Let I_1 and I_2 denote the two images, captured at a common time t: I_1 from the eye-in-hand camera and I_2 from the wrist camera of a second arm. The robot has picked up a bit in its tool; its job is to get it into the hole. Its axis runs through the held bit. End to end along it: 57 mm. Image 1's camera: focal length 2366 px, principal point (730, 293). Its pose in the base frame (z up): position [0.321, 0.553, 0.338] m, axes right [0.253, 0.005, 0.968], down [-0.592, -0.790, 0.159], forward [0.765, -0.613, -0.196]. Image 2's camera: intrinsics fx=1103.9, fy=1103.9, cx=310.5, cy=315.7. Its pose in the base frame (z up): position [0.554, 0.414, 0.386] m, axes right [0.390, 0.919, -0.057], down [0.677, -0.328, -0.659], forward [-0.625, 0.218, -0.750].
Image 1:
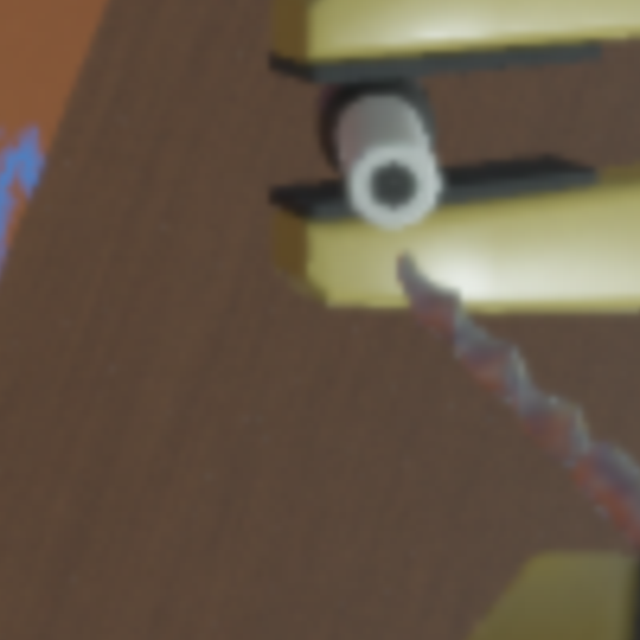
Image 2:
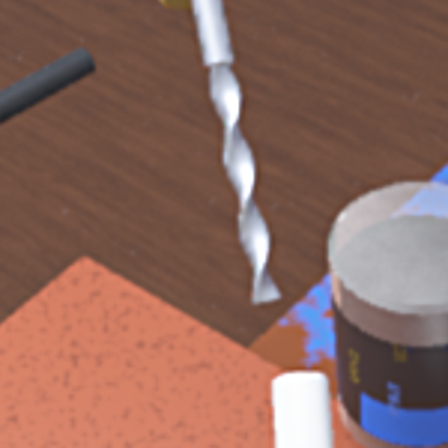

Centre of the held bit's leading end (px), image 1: (407, 272)
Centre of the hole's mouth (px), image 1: (393, 185)
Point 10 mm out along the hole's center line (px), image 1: (403, 222)
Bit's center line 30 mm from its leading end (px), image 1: (585, 454)
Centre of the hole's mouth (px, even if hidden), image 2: (300, 378)
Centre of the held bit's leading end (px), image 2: (266, 300)
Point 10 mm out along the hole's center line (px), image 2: (294, 306)
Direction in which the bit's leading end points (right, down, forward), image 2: [0.19, 0.98, 0.07]
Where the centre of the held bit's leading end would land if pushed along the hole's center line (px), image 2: (271, 380)
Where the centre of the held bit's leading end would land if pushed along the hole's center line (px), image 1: (395, 229)
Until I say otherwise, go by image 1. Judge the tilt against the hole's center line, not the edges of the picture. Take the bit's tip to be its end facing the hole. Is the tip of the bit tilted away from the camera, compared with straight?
No
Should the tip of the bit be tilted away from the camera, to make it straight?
Yes
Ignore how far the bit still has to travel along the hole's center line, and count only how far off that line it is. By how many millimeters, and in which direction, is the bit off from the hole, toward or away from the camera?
3.7 mm away from the camera
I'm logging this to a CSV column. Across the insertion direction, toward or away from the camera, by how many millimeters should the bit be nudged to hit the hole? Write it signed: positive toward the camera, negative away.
3.7
